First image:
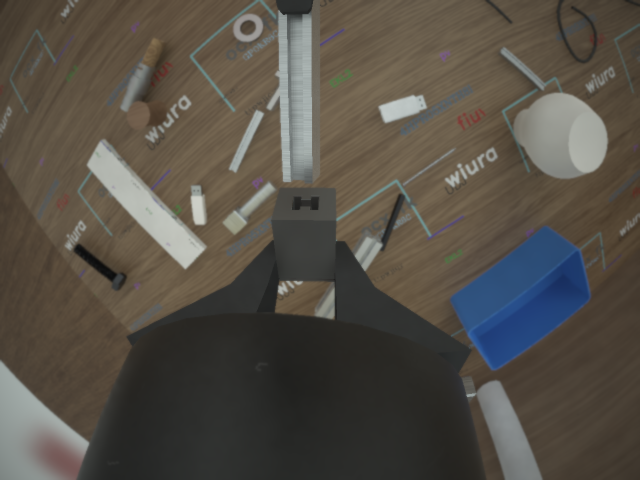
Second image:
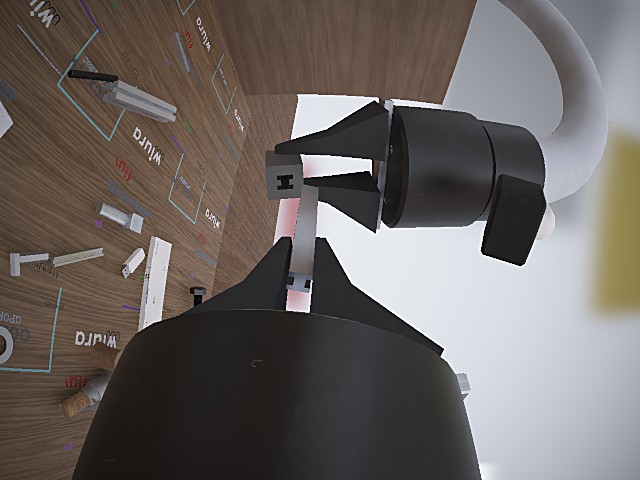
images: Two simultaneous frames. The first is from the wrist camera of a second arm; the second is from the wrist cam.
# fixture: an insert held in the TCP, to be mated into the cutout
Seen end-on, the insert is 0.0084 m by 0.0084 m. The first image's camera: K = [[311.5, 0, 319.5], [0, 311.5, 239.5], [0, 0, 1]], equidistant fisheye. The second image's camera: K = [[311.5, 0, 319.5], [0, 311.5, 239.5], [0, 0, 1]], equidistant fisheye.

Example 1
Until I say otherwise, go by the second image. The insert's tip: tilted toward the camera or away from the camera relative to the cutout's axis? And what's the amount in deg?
Away, 1°

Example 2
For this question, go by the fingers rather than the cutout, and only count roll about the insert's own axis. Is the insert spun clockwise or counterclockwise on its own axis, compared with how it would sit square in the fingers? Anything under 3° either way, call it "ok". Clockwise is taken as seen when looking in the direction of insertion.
Clockwise

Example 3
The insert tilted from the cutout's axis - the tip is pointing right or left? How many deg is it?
Right, 9°

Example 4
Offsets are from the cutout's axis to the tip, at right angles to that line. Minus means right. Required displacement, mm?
11.8 mm

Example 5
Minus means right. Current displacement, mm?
-11.8 mm

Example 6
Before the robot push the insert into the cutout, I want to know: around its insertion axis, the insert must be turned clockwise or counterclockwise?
Counterclockwise

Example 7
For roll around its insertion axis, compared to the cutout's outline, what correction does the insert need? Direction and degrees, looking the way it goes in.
Counterclockwise 12°

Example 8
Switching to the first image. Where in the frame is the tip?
(302, 178)

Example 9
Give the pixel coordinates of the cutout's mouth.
(305, 202)

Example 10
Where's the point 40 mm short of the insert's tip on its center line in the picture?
(299, 34)

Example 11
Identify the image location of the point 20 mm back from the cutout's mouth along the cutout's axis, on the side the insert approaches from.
(303, 148)

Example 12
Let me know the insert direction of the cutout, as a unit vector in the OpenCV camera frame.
[0.01, 0.78, 0.63]

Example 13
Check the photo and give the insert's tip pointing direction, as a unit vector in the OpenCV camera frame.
[0.00, 0.87, 0.49]

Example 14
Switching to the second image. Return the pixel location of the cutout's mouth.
(285, 182)

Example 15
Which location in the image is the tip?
(309, 192)

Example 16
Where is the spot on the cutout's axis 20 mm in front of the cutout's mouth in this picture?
(287, 198)

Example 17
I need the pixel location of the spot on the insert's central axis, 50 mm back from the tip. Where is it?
(302, 250)

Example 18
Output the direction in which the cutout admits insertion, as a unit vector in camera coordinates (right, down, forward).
[-0.15, -0.57, 0.81]

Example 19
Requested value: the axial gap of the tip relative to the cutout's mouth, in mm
15.8 mm

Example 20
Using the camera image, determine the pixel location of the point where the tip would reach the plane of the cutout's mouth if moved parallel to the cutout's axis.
(305, 180)

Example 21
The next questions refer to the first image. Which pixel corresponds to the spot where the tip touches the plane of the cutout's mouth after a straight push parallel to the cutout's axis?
(304, 222)

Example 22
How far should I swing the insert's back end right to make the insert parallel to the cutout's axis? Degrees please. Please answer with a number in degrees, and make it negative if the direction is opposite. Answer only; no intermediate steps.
-1
